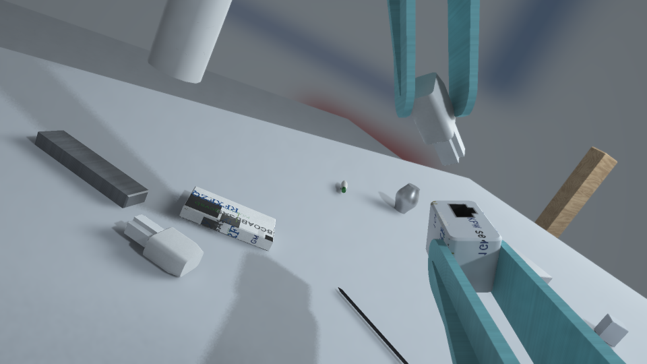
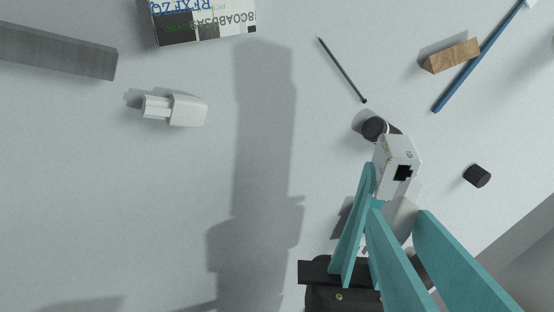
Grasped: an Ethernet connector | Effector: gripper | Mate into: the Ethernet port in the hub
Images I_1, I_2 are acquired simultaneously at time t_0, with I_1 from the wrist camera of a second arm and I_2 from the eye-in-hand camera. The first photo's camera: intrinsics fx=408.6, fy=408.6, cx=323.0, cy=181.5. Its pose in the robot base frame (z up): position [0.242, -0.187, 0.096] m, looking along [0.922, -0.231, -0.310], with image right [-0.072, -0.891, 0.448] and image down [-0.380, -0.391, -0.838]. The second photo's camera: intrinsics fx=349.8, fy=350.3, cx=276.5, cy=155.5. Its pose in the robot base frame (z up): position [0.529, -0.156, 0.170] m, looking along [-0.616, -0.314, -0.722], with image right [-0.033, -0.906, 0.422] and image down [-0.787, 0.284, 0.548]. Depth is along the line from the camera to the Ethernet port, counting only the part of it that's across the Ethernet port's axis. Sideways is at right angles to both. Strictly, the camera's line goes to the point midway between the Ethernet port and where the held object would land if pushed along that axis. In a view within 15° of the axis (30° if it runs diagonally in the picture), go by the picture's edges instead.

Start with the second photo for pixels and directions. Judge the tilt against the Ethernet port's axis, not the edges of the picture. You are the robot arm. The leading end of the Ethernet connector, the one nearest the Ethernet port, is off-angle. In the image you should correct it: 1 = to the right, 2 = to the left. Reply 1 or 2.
2

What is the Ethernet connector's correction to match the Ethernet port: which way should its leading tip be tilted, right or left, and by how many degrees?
Left, 32.4 degrees

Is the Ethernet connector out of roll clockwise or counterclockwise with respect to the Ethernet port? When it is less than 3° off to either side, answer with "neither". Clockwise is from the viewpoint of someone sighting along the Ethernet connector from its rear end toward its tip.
clockwise

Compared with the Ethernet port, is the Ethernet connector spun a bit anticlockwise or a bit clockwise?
clockwise

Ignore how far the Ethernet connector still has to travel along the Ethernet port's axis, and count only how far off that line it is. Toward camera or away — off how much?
10.7 mm toward the camera.

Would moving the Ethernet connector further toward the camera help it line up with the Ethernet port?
No
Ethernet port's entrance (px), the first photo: (460, 210)
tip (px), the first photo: (451, 155)
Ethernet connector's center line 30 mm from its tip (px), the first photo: (428, 99)
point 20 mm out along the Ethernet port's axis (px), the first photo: (467, 166)
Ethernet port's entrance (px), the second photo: (401, 173)
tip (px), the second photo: (410, 184)
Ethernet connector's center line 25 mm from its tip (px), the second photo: (394, 222)
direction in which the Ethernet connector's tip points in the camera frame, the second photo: [0.51, -0.69, 0.51]
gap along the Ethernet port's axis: 0.0211 m
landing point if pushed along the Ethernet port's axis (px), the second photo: (400, 158)
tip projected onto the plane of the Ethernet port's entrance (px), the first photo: (446, 200)

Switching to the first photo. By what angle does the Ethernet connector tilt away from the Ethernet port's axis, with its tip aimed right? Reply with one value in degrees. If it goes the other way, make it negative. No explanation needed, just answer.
21.4
